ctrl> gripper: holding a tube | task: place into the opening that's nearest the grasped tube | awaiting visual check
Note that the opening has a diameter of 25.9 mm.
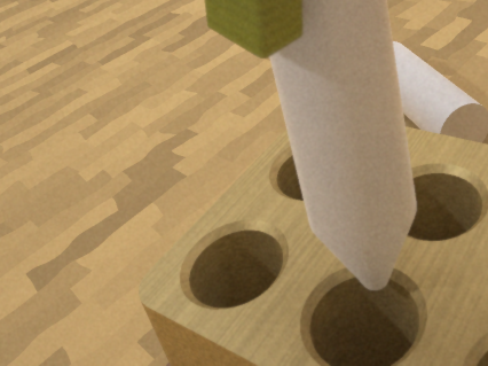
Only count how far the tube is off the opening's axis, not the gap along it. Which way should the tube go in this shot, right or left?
It should go left.
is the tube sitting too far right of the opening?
yes
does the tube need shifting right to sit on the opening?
no
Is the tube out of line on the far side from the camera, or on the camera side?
On the far side from the camera, 7.4 mm.
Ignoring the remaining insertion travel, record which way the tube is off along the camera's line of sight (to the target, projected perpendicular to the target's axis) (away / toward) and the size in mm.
Away, 7.4 mm
